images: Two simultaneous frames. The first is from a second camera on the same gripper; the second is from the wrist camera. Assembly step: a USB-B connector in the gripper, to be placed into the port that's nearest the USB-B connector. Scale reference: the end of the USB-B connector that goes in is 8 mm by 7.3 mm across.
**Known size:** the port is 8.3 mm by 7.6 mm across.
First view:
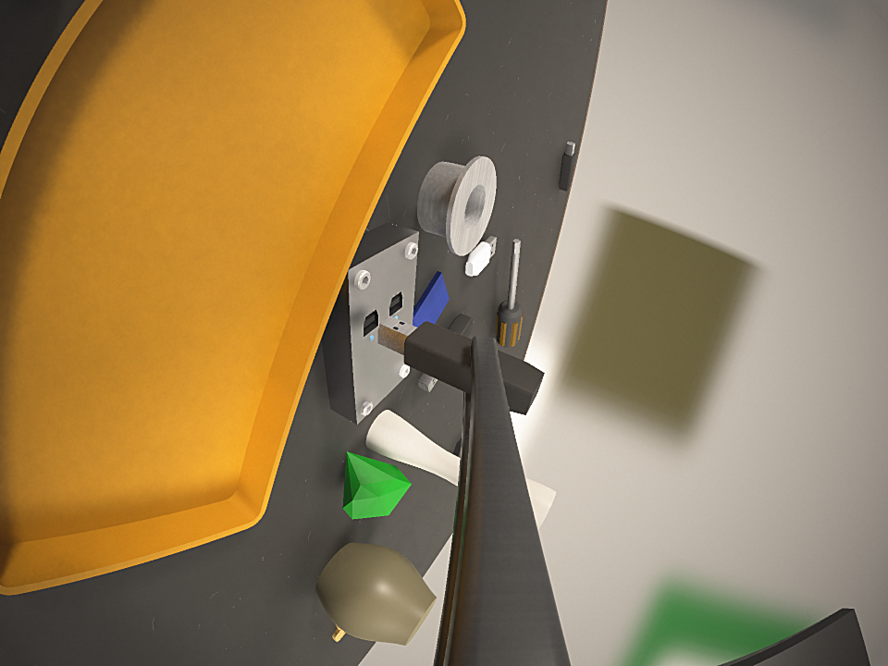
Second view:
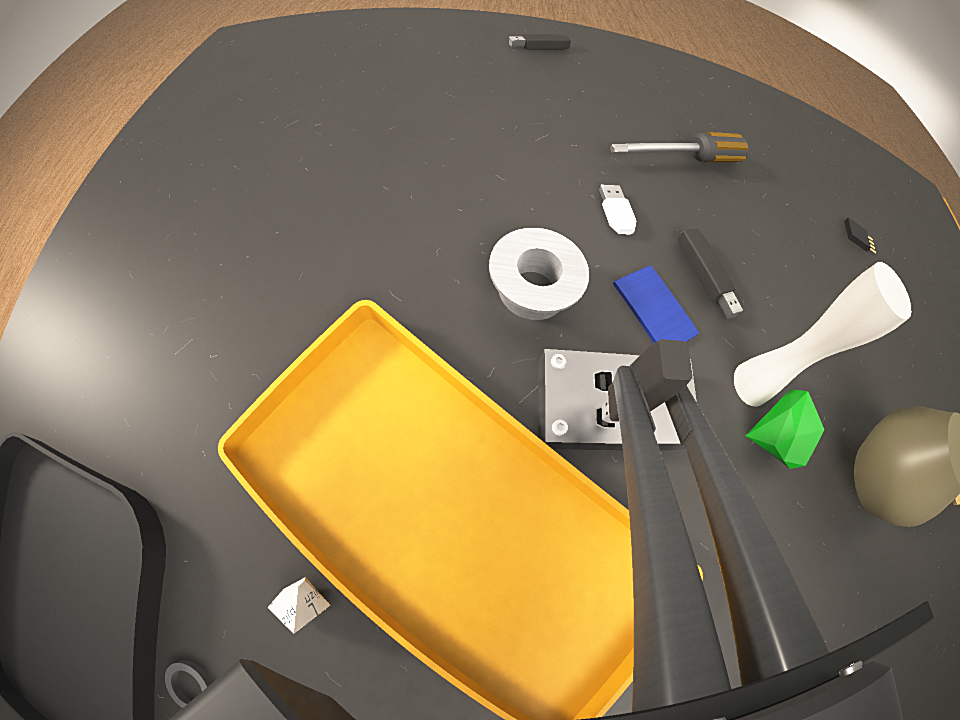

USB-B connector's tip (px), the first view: [384, 328]
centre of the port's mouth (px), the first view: [370, 322]
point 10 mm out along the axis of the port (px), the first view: [394, 333]
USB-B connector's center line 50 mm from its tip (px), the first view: [524, 389]
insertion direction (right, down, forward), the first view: [-0.87, -0.36, 0.34]
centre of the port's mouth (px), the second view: [605, 417]
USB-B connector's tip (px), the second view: [610, 413]
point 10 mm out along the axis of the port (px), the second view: [614, 410]
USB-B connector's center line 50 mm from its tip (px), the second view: [670, 364]
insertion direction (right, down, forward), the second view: [-0.06, 0.38, 0.92]
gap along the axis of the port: 6 mm
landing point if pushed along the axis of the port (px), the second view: [605, 417]
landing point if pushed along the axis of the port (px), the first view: [370, 322]
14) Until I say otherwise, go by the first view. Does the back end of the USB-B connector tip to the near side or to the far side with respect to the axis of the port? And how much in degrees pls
0 deg
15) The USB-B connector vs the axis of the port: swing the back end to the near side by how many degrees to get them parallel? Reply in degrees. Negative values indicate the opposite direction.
0
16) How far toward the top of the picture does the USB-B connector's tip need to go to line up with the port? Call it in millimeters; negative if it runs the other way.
0
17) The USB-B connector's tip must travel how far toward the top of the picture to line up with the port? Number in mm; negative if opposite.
0
